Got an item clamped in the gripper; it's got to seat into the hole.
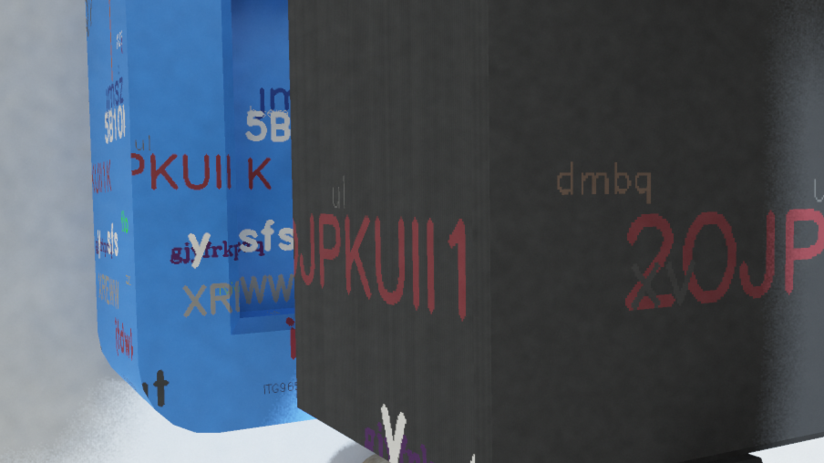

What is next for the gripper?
Move the item 6 mm up in the image and 4 mm away from the camera. Then guide it straight in.

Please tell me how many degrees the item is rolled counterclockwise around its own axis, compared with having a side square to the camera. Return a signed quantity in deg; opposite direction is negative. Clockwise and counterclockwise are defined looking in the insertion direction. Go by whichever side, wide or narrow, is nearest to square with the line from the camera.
0

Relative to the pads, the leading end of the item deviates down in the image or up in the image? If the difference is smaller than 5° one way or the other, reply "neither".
neither

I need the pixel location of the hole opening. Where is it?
(392, 151)

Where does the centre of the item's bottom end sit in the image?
(470, 192)

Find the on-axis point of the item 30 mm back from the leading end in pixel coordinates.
(643, 190)

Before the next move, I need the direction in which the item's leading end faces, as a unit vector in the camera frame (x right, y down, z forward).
[-0.47, -0.05, 0.88]

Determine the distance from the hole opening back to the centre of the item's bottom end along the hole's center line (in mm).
28 mm

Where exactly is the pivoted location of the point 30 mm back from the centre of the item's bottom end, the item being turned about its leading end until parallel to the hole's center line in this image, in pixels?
(643, 188)

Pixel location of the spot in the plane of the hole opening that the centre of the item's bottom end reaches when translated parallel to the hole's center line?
(372, 195)

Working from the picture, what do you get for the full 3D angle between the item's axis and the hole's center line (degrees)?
0°
